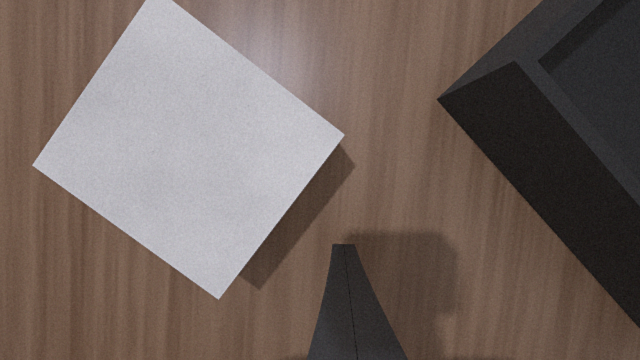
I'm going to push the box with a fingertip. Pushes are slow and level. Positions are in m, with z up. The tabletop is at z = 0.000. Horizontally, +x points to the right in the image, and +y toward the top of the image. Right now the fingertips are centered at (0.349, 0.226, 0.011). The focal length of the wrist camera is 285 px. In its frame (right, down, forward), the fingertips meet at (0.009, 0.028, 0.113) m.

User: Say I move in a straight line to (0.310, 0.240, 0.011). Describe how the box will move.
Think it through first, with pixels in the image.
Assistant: The push goes from (342, 250) to (243, 218).
In the image, it goes mostly left.
The center of mass is at (208, 151). Projected to the push's height, it's at (213, 151).
The push's line passes below the center of mass.
Pushing left, below the center of mass, turns it clockwise.
Answer: It slides, and turns clockwise by about 15° (seen from above).

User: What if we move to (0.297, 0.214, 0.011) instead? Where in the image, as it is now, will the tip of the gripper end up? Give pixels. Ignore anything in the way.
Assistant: (212, 281)

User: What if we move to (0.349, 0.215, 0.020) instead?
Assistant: (344, 289)
